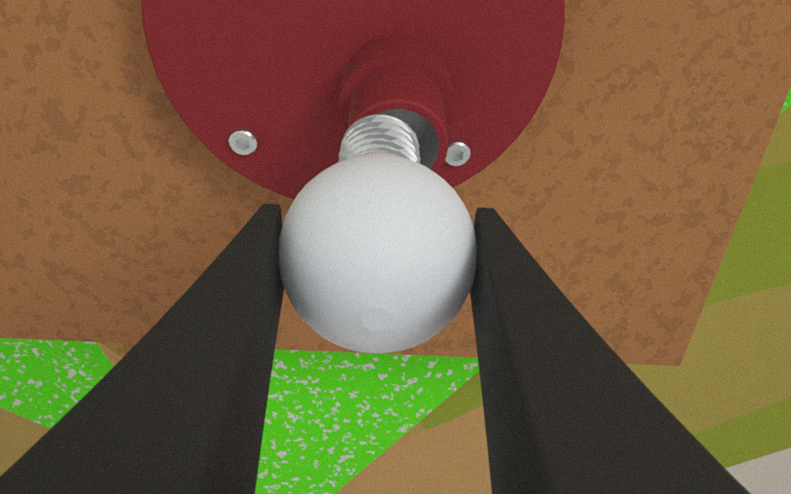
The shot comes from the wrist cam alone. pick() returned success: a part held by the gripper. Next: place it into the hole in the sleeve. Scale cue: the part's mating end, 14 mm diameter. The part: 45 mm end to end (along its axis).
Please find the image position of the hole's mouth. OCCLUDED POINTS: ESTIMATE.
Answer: (397, 147)
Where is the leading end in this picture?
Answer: (379, 148)
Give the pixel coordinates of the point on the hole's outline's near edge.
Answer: (397, 109)
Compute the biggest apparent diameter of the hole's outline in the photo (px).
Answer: 83
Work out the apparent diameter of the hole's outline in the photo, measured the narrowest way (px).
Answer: 73
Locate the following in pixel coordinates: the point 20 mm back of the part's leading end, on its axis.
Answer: (378, 211)
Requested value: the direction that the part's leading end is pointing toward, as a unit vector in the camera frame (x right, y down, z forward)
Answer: [-0.01, -0.59, 0.81]
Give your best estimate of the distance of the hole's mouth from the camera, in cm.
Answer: 13.7 cm
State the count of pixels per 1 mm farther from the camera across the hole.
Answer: 5.0
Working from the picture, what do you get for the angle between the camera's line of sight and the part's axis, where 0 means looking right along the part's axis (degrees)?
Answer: 29
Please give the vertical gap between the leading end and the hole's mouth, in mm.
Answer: 1.1
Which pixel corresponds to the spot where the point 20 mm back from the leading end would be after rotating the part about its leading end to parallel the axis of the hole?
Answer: (378, 211)
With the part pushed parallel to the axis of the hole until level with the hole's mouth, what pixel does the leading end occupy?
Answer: (379, 145)
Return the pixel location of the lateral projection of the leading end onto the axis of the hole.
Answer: (397, 150)
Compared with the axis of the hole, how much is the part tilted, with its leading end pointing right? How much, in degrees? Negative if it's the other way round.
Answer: 0
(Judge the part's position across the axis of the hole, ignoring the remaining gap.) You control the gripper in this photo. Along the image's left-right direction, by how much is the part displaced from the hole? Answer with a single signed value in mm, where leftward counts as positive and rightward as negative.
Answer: +3.1 mm
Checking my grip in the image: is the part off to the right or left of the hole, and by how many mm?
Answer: Left, 3.1 mm
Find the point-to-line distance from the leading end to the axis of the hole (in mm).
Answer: 3.2
